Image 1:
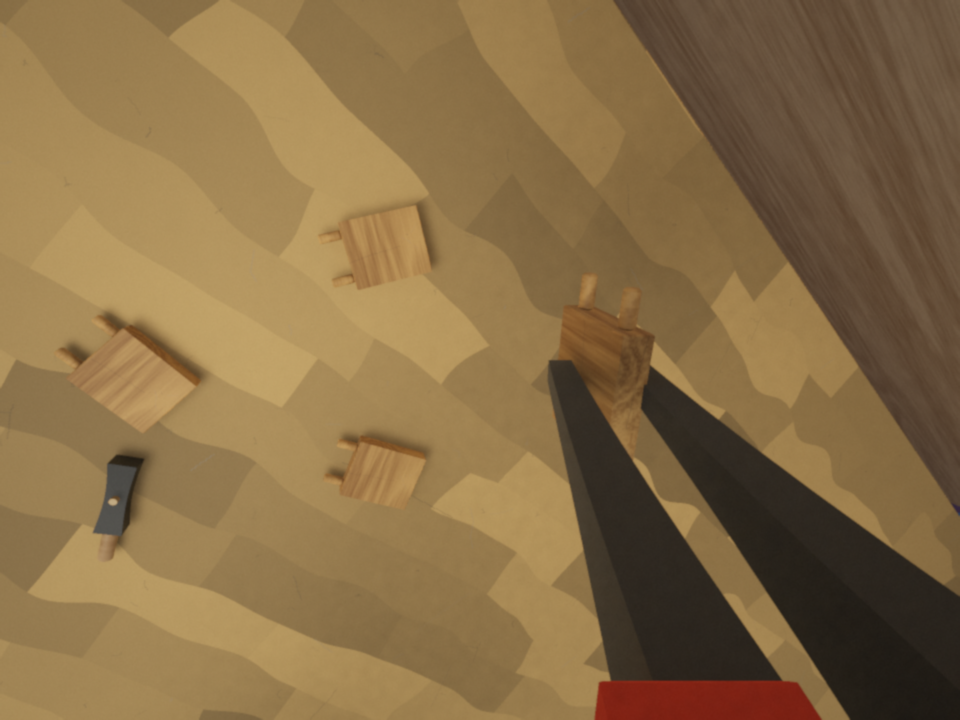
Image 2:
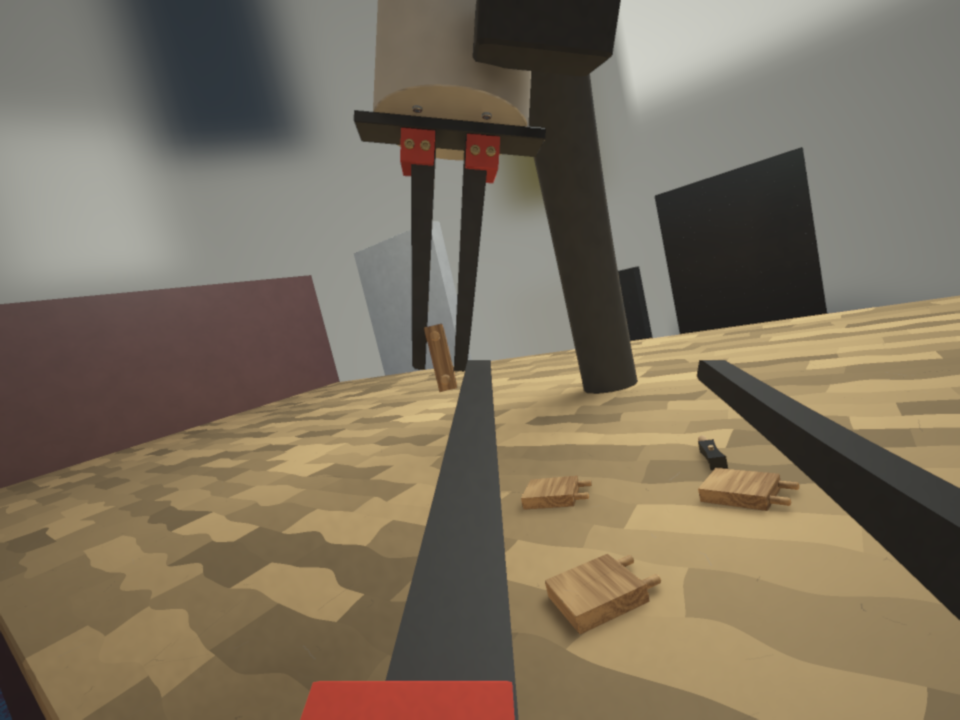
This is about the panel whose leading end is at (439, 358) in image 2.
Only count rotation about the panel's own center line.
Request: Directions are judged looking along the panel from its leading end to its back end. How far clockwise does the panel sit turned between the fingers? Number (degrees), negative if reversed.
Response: -16
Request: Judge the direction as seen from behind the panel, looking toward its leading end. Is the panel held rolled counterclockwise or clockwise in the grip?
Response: Clockwise
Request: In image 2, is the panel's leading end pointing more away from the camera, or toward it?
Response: Toward
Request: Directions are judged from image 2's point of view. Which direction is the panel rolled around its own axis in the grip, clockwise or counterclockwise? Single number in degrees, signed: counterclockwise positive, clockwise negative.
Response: 16
